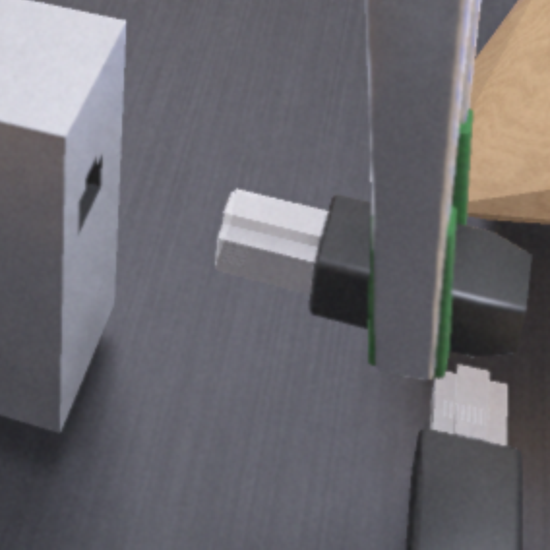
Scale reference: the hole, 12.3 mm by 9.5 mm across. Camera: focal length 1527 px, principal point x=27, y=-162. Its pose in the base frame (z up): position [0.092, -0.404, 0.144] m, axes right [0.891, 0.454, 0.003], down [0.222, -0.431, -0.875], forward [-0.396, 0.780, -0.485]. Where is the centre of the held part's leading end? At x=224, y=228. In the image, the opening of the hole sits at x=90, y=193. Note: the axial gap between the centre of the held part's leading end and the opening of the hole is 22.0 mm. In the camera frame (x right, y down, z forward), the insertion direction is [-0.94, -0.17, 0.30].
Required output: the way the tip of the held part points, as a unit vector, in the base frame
[-0.99, -0.12, 0.00]

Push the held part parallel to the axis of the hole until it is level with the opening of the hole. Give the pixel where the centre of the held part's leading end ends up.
x=90, y=194

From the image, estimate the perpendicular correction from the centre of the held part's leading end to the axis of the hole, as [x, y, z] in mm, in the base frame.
[0.0, -0.1, 0.3]

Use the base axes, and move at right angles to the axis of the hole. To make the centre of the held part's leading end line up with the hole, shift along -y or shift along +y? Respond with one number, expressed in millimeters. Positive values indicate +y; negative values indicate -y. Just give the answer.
-0.1

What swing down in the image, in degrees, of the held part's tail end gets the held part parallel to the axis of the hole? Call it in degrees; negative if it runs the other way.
0

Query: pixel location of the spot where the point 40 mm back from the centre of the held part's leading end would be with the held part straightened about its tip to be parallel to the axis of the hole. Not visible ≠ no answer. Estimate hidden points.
x=488, y=294

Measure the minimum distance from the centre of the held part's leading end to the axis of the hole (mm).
0.3 mm
